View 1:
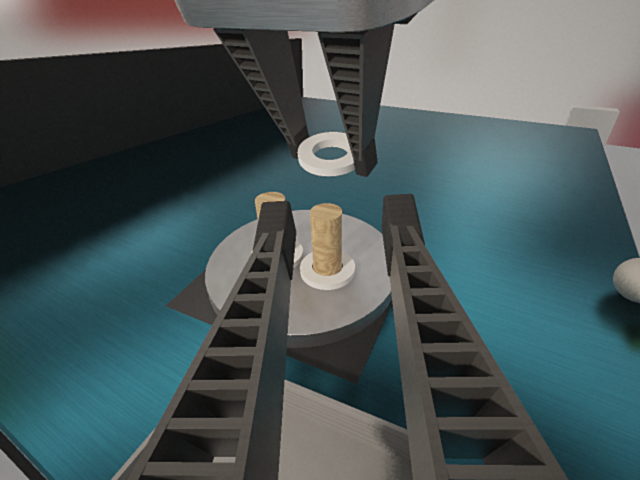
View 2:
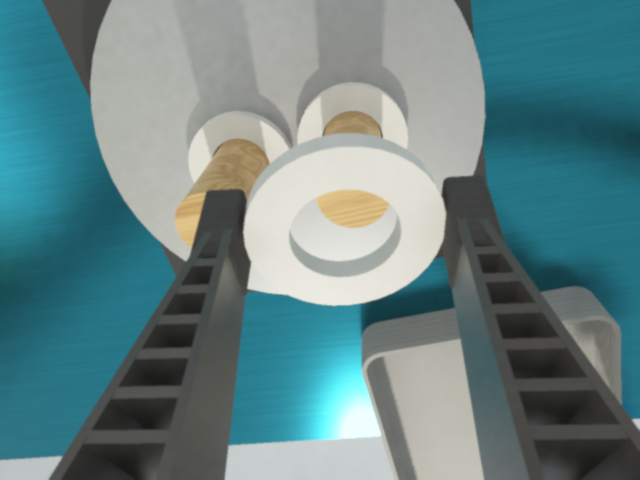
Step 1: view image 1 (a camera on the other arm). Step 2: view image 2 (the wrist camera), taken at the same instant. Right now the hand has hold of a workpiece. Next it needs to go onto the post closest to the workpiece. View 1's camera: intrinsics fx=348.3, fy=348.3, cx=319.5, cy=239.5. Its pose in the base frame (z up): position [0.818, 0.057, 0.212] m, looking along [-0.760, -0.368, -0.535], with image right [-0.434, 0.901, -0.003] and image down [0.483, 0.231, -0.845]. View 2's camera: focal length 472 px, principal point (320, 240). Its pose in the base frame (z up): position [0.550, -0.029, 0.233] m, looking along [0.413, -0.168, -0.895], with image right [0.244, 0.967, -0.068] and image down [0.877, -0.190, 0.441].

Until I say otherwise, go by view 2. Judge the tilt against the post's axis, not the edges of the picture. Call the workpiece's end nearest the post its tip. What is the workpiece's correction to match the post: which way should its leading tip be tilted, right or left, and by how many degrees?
Right, 6 degrees
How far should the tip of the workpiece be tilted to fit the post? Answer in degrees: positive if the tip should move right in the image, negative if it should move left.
+6°
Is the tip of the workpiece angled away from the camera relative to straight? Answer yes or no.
no
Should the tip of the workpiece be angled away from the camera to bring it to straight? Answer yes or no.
yes
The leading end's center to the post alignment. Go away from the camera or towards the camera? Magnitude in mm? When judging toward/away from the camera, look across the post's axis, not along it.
Away, 11 mm
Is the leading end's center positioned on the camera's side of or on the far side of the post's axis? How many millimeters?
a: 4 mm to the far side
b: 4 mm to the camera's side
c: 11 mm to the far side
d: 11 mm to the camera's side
d
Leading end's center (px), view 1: (330, 156)
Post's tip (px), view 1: (326, 211)
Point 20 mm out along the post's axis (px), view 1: (325, 188)
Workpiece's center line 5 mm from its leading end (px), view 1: (330, 150)
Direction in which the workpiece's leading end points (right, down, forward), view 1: [0.06, 0.68, 0.73]
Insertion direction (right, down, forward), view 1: [0.03, 0.81, 0.59]
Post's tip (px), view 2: (353, 195)
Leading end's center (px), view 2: (342, 220)
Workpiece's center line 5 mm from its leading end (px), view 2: (344, 233)
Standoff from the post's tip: 39 mm
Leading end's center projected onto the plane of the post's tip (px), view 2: (344, 162)
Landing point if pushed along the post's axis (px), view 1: (331, 204)
